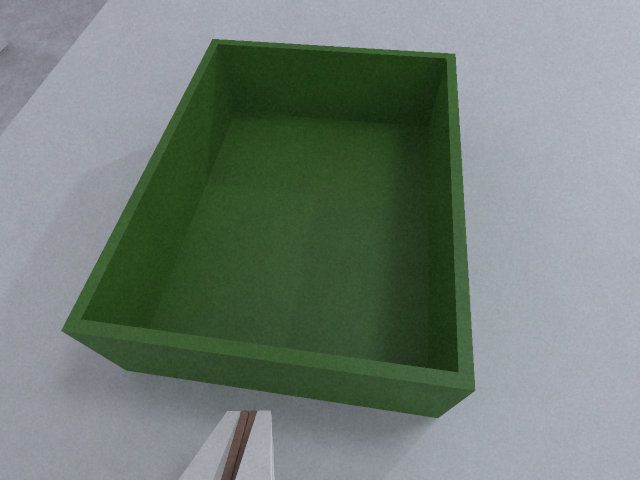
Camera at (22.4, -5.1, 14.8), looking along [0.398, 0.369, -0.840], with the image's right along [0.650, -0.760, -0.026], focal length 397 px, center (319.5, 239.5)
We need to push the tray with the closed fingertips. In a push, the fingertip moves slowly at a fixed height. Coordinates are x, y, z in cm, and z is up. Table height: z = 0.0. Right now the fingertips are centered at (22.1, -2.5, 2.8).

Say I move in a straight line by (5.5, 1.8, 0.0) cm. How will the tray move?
It slides, and turns counterclockwise by about 10° (seen from above).

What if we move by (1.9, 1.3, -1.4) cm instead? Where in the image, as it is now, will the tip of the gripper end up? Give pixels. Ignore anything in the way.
(272, 362)
